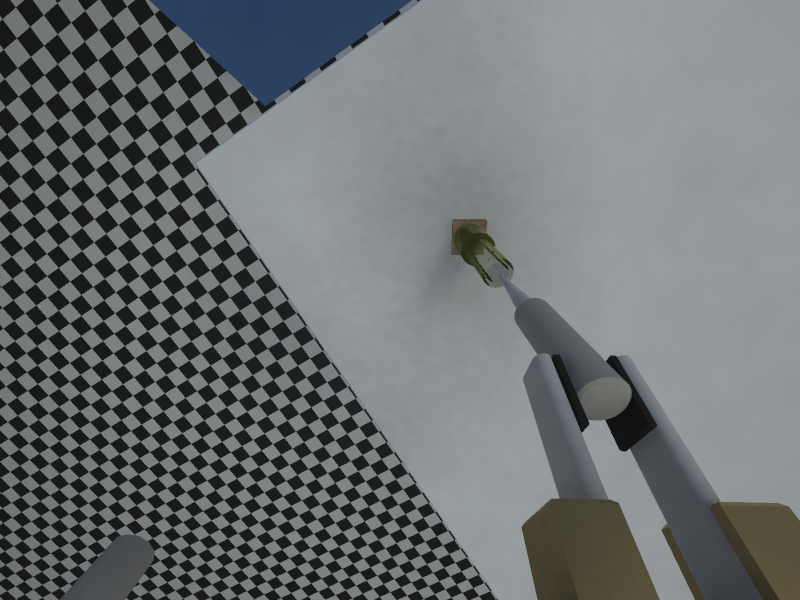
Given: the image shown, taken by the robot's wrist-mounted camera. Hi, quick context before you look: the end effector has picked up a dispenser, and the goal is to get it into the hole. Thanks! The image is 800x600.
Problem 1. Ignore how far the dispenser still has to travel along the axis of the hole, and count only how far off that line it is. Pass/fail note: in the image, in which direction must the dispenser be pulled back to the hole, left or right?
Right
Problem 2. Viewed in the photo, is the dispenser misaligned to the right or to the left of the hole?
Left
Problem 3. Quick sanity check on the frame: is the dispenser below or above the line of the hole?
Above
